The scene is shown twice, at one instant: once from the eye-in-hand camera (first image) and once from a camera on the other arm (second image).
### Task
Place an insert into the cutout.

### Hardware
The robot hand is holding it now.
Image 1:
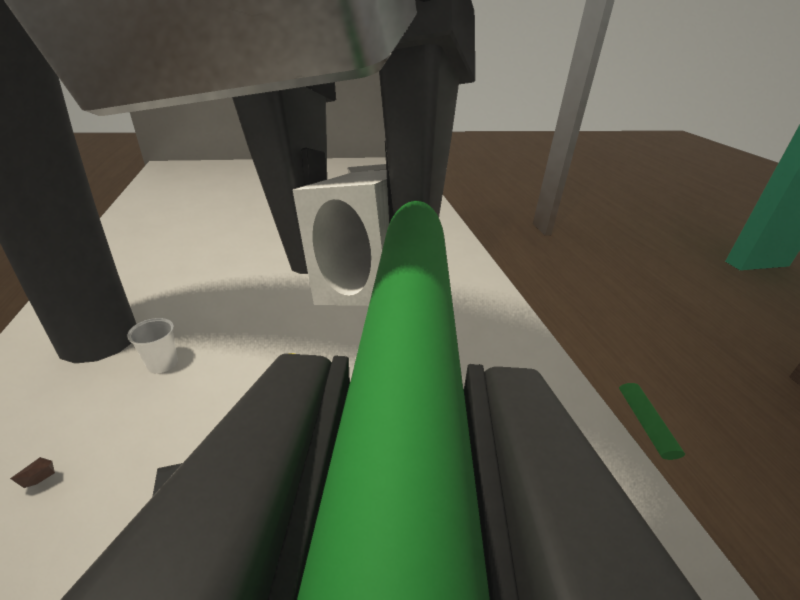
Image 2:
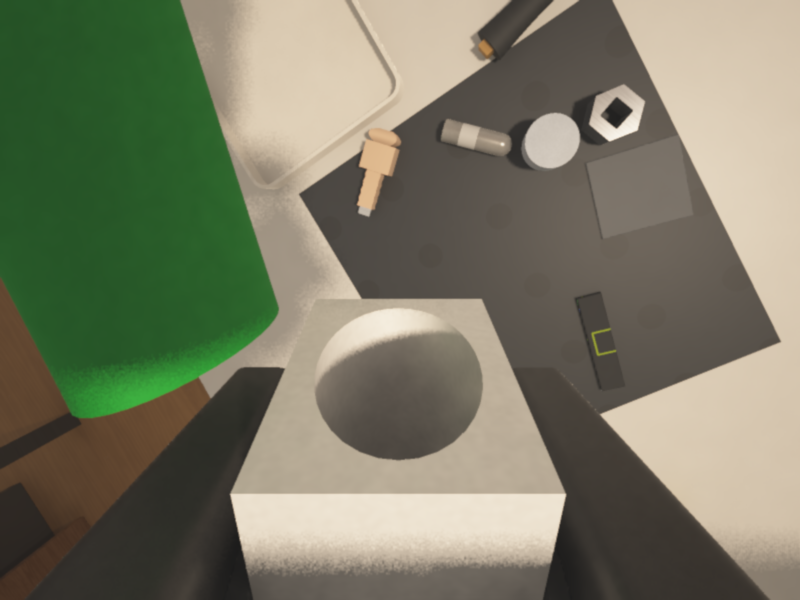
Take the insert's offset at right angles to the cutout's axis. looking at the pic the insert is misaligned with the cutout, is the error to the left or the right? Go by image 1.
to the right
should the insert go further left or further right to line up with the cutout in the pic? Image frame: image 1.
further left
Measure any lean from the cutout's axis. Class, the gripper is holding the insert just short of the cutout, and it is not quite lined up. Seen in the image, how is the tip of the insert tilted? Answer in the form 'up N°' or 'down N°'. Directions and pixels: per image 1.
up 5°
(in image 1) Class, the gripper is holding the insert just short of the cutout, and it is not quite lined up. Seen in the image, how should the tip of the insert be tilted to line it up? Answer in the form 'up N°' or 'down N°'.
down 5°
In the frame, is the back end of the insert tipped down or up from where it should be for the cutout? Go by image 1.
down
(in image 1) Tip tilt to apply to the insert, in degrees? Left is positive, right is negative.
-13°
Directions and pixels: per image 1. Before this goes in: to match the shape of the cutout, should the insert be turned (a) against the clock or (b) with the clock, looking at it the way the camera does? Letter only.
a
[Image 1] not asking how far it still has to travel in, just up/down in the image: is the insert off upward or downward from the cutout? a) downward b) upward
b
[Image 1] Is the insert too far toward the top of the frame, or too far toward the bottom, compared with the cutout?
Too far toward the top
